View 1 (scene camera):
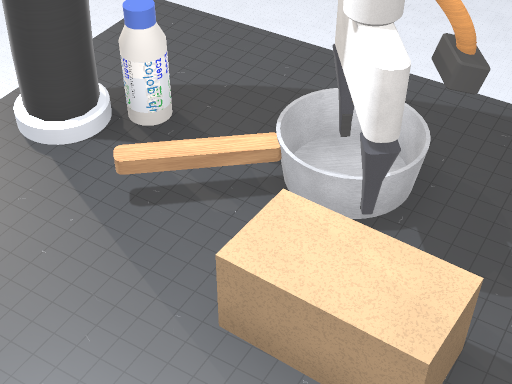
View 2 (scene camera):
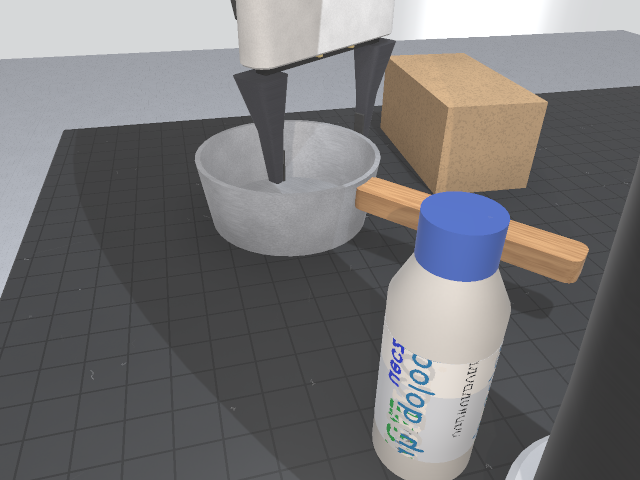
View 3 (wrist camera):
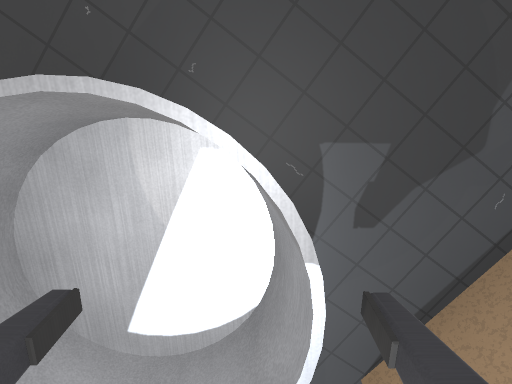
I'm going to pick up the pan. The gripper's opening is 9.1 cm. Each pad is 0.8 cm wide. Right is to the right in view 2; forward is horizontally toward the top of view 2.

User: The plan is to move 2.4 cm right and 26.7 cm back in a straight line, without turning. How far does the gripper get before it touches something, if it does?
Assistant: About 2.7 cm
